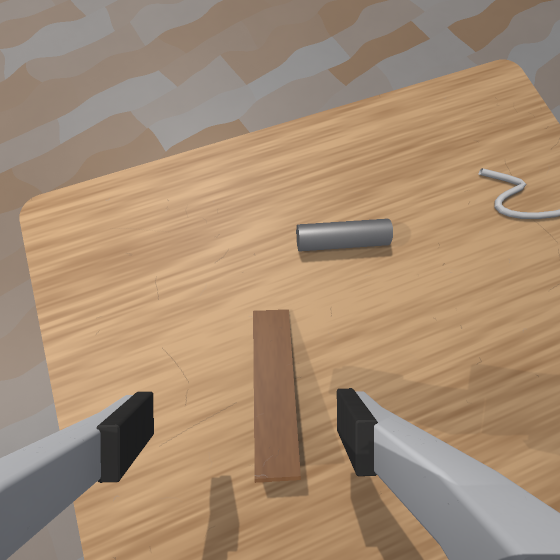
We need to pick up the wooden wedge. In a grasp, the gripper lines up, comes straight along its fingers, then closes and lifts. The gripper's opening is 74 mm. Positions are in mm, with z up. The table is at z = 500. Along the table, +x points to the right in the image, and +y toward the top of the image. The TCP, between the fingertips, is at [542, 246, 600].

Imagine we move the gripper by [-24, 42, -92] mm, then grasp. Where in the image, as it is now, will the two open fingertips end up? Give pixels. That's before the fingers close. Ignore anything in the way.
[171, 329] and [274, 328]

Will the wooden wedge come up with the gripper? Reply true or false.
false
